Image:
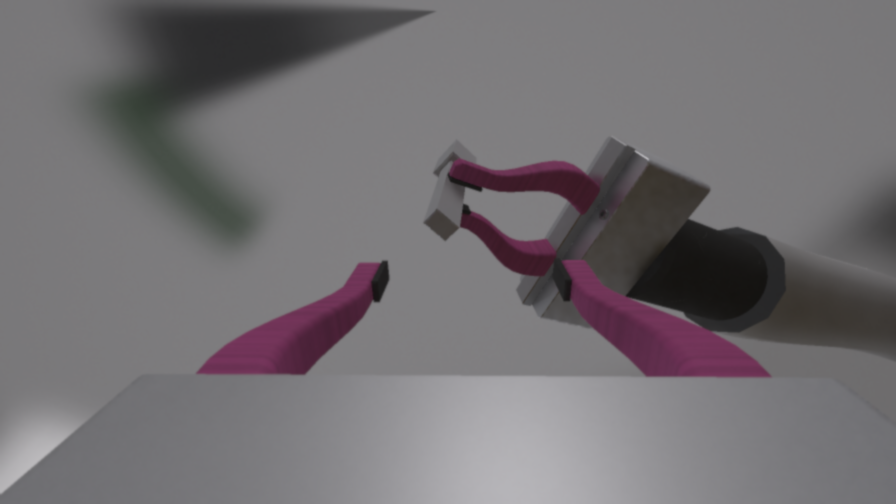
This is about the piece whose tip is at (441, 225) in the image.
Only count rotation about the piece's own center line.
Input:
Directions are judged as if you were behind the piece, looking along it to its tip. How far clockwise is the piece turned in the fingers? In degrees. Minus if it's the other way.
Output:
-19
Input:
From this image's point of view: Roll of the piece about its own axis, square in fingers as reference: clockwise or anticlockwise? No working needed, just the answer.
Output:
Clockwise
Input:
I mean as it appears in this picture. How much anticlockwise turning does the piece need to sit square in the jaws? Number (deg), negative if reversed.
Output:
+19
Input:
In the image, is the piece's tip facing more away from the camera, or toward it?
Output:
Toward
